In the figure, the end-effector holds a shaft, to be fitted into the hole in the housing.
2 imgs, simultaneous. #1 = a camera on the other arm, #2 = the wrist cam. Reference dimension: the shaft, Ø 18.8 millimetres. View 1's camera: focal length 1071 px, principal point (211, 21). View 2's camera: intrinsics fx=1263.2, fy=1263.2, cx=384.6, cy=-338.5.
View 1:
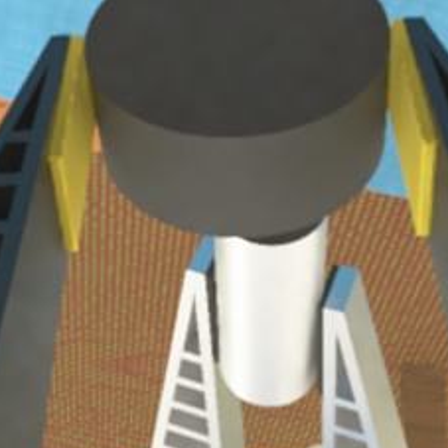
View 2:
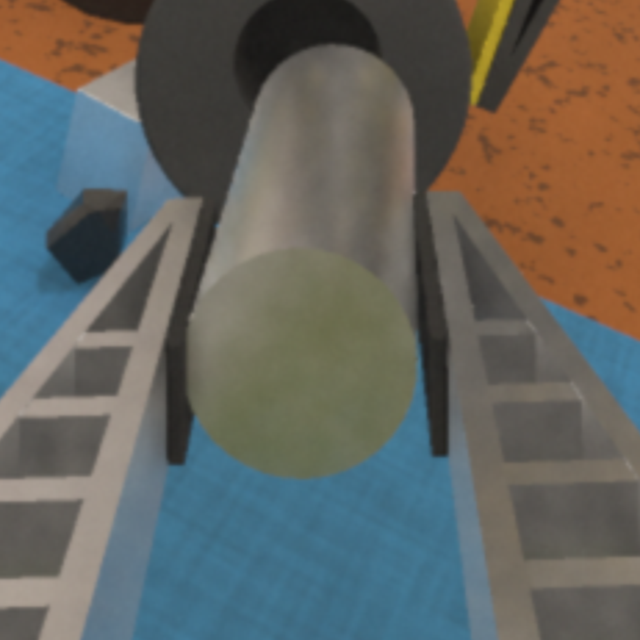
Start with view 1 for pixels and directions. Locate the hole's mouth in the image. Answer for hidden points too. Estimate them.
(241, 142)
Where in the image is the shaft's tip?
(270, 199)
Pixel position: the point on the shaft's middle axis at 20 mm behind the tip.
(270, 273)
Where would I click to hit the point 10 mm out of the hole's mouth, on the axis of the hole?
(244, 187)
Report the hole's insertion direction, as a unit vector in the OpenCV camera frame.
[-0.06, -0.79, -0.61]
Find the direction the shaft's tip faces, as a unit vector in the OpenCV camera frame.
[-0.03, -0.76, -0.65]
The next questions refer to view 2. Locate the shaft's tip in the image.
(333, 123)
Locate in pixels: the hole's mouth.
(307, 63)
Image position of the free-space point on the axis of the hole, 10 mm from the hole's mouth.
(305, 89)
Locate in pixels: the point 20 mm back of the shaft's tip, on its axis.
(322, 202)
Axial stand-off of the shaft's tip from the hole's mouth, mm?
14.4 mm
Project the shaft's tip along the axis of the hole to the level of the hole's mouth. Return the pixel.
(334, 82)
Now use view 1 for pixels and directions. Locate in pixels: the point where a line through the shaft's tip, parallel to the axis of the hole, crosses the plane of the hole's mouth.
(267, 135)
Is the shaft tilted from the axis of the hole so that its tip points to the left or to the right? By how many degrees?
2° right
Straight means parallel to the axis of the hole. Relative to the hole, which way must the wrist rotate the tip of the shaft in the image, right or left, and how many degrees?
Left, 2 degrees
